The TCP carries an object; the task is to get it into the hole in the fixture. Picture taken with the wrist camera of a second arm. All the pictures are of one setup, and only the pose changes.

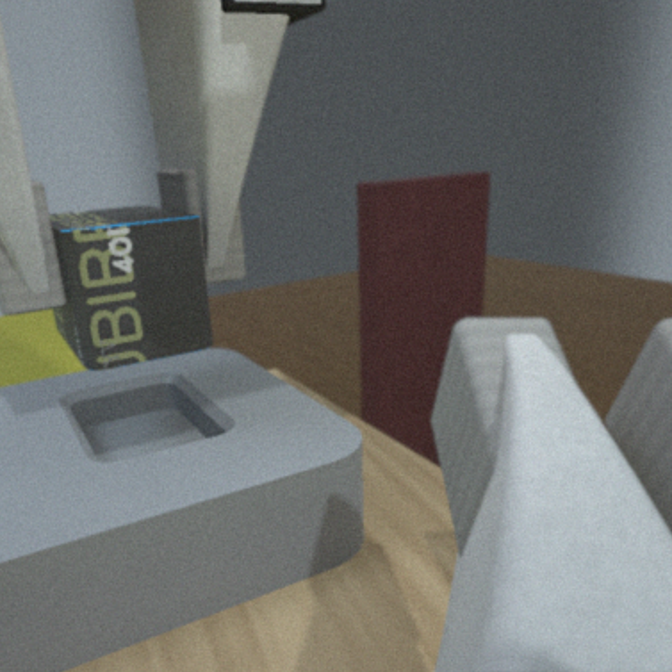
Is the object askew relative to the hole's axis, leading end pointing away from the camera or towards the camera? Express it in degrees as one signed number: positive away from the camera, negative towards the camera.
0
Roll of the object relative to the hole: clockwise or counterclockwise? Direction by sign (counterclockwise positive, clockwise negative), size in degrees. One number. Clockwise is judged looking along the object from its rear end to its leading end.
0
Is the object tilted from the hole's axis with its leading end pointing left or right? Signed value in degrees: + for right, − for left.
0
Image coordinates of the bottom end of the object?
(129, 336)
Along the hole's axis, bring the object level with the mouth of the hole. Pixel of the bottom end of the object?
(141, 410)

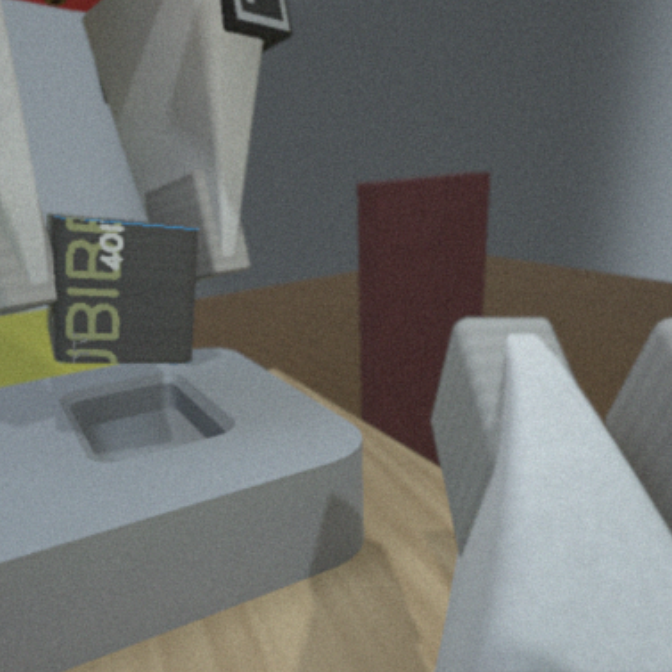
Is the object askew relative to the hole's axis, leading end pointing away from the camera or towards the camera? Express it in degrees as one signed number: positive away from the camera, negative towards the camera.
-4
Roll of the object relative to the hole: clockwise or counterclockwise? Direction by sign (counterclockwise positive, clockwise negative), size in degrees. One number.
-5
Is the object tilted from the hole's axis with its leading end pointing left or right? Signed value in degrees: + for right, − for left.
-10
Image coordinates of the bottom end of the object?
(114, 342)
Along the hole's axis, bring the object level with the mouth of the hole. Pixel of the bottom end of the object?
(126, 415)

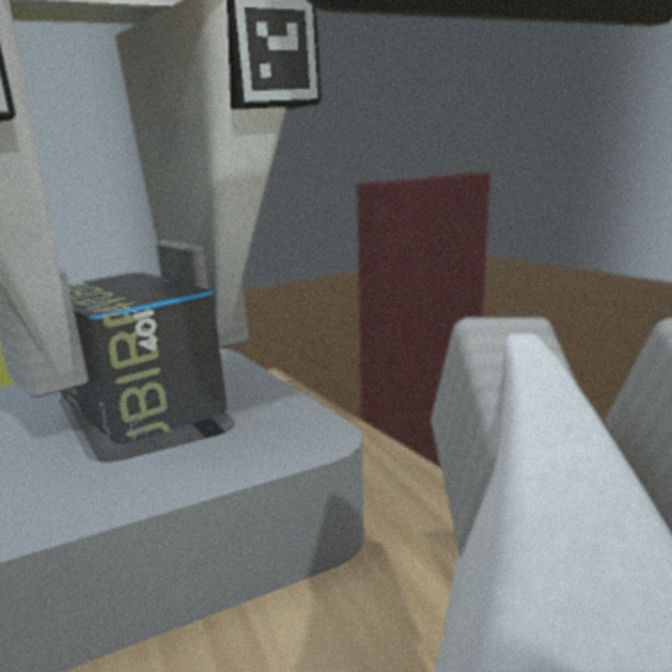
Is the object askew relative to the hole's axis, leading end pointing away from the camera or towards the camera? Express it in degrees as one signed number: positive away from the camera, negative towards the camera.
0
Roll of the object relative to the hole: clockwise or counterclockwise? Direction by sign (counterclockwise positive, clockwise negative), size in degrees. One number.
8
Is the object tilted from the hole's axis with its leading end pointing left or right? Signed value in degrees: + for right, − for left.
1
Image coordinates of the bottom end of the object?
(139, 401)
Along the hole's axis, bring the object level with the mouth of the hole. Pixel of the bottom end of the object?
(141, 410)

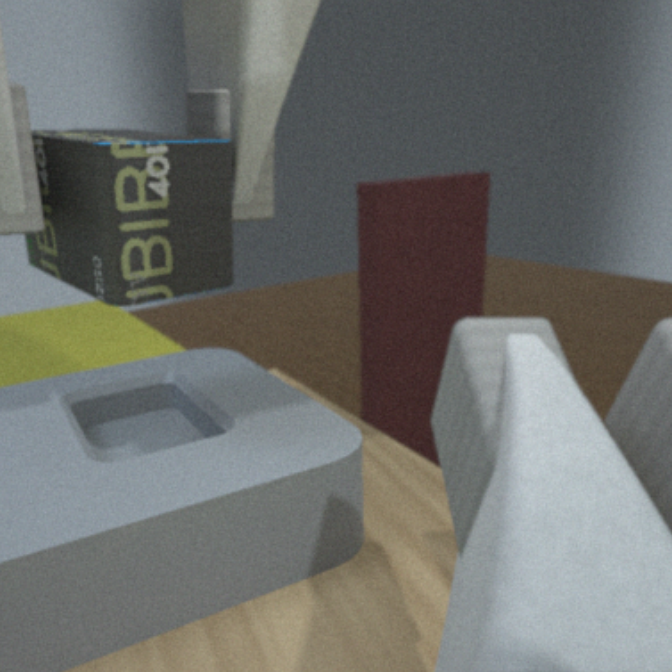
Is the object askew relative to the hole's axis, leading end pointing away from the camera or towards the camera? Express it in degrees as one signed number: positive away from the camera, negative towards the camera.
5
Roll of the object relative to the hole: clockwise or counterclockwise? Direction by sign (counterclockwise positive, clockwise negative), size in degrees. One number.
13
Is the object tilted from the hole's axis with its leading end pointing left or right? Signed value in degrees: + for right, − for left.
-4
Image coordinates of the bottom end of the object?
(127, 273)
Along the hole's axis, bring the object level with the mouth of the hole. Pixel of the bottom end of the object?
(150, 422)

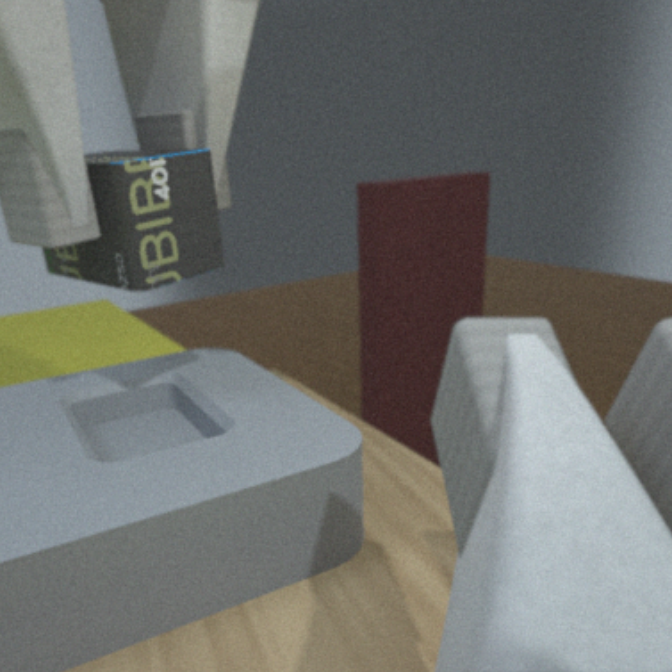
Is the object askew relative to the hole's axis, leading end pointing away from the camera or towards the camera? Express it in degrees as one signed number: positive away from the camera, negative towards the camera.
3
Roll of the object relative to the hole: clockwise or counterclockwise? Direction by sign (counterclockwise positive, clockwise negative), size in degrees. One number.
20
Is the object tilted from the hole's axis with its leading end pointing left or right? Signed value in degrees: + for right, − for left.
2
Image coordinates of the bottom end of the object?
(133, 268)
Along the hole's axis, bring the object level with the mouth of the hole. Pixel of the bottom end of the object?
(151, 381)

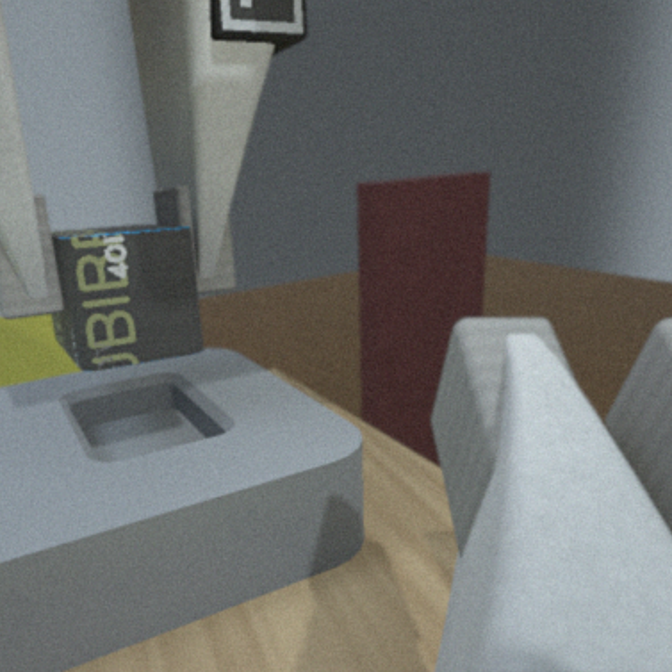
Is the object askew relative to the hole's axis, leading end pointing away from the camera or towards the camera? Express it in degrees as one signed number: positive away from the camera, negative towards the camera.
-4
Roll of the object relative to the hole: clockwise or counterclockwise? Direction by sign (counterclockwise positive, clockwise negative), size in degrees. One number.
0
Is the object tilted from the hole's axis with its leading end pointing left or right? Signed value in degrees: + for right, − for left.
-1
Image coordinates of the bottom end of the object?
(124, 344)
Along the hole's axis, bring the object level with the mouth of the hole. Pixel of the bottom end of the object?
(134, 402)

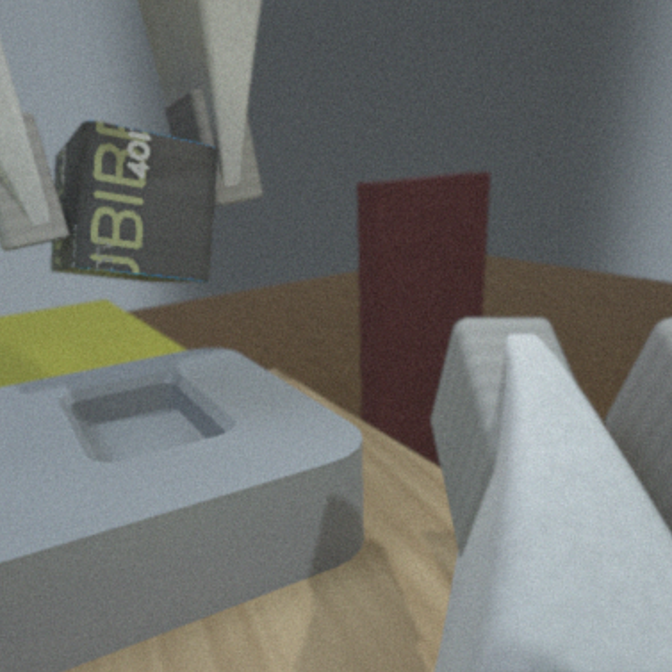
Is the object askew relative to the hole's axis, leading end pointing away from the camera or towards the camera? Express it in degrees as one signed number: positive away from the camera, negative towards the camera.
-12
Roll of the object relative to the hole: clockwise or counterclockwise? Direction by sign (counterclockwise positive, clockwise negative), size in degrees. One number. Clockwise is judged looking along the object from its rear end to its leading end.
0
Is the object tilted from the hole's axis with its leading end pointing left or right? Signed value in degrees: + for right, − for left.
-12
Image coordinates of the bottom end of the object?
(124, 276)
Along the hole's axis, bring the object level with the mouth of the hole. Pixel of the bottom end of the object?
(144, 405)

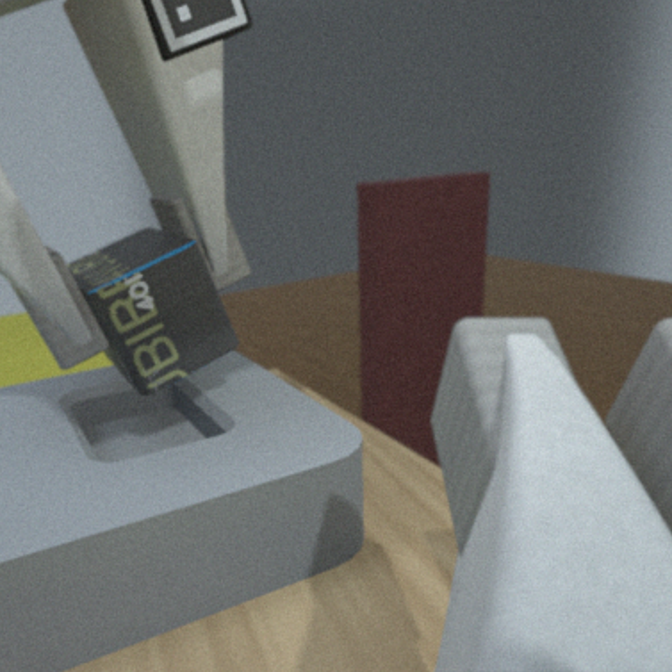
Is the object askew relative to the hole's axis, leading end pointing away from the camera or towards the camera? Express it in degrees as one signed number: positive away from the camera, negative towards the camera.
4
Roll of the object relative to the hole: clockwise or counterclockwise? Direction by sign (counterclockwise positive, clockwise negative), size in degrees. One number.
0
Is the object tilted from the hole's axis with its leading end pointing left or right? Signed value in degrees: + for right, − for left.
17
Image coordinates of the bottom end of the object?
(168, 349)
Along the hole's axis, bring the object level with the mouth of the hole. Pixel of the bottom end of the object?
(172, 382)
